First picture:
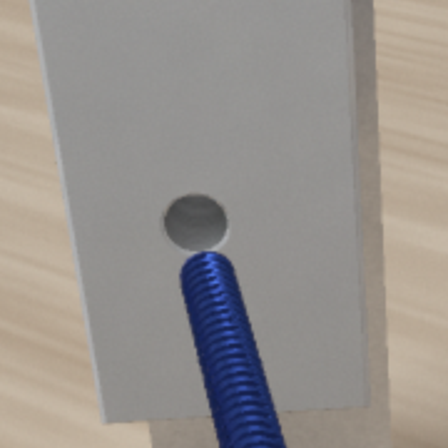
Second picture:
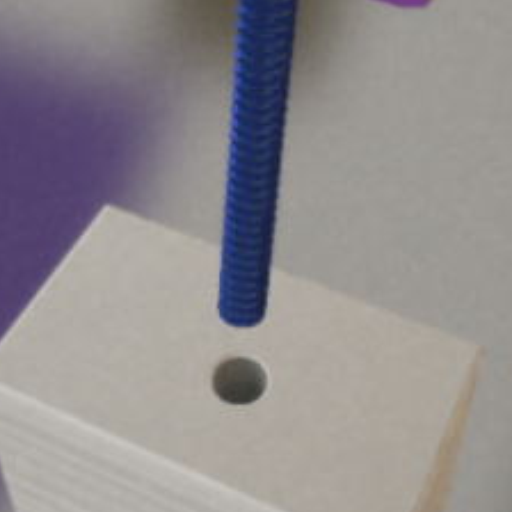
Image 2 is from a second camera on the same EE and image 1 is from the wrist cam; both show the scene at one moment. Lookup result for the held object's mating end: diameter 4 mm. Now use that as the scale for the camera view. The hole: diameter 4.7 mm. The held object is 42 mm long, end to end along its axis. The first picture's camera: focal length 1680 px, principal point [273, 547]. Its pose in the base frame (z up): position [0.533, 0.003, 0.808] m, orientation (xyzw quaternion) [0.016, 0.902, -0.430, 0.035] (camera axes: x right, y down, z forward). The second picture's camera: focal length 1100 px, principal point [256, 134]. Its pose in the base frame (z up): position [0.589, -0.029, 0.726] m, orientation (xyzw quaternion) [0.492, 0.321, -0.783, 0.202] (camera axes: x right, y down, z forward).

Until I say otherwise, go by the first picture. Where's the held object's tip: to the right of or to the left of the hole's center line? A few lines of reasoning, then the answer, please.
Tip at [206, 274], hole at [195, 225]
Gap along the axis ≈ 7.8 mm
Pushed straight in, it lands at [209, 220]
Its miss has a component of 13.8 px to the right
Scale that way ≈ 13.59 px/mm
Offset = 13.8 / 13.59 = 1.0 mm
Answer: Right
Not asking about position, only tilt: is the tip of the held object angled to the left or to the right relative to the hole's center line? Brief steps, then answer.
Tip at [206, 274]
20 mm back along its center line: [249, 433]
If it were straight, that would be at [196, 439]
The difference has a component of 52.4 px to the right
At about 16.46 px/mm, that's 52.4 / 16.46 = 3.2 mm
Its tail end leans asin(3.2 / 20) = 9° that way, so its tip points to the left
Answer: Left
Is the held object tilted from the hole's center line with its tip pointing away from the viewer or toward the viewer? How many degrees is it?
2 degrees away
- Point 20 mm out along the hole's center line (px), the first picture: [184, 374]
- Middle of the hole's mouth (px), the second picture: [240, 378]
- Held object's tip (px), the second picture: [241, 312]
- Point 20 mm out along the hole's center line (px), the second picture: [237, 221]
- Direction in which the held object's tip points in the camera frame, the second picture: [-0.07, 0.81, 0.59]
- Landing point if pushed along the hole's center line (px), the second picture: [242, 367]
